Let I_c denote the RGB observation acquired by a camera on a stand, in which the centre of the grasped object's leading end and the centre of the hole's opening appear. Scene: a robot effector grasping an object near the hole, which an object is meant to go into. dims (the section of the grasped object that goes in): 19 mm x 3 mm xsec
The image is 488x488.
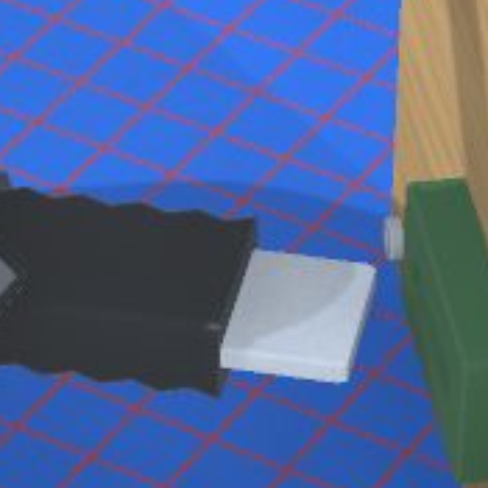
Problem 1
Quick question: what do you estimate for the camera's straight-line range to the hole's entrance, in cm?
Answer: 49.1 cm
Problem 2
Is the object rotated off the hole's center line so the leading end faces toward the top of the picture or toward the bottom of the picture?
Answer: Down
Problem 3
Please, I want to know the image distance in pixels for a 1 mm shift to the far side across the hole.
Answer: 1.6
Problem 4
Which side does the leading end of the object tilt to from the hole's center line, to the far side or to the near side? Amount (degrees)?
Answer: 16 deg to the near side
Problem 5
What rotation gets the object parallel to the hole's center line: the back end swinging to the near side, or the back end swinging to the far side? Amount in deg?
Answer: 16 deg to the near side
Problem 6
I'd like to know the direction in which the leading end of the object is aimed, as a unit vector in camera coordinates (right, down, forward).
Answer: [0.98, 0.13, -0.17]
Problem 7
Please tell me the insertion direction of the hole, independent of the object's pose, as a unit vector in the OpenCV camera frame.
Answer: [0.99, -0.09, 0.11]
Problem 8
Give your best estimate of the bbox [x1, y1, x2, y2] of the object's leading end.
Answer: [347, 266, 376, 383]
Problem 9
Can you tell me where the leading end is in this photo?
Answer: (361,324)
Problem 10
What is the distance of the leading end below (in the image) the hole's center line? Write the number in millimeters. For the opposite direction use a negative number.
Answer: -1.5
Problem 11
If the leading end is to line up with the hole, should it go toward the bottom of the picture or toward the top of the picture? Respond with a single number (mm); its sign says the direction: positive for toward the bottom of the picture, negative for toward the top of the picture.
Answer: 1.5
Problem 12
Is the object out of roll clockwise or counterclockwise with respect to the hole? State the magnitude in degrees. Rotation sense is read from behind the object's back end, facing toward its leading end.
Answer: 1 deg counterclockwise
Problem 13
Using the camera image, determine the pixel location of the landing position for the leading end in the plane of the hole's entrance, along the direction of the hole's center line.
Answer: (431,317)
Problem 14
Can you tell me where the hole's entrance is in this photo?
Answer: (430,331)
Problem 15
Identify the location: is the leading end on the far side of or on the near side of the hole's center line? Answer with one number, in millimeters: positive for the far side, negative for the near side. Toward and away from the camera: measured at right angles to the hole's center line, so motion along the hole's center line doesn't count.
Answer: -1.2
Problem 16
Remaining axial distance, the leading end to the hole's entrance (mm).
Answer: 7.9 mm
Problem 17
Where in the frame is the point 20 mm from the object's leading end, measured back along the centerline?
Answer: (186,300)
